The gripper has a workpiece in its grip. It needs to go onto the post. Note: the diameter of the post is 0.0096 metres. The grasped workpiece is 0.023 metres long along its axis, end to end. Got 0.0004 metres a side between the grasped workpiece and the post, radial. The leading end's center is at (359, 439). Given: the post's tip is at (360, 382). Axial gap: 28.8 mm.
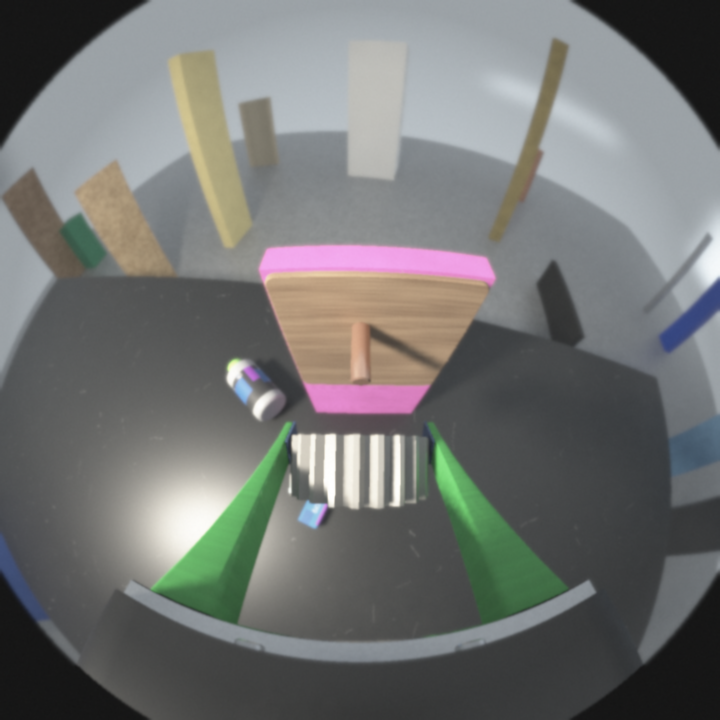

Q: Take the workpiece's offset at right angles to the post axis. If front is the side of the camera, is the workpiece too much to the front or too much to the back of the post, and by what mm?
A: Too much to the front, 7.5 mm.
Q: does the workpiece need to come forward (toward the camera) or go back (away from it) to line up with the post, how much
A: back, 7.5 mm
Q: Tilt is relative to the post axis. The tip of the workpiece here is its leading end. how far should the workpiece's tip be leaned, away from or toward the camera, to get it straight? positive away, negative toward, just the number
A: +7°
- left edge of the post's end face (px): (352, 382)
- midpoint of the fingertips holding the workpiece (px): (360, 434)
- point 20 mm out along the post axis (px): (360, 423)
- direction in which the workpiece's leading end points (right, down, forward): [0.01, -0.93, 0.36]
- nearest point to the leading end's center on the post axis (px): (360, 442)
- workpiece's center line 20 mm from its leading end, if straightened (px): (359, 488)
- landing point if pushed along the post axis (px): (360, 375)
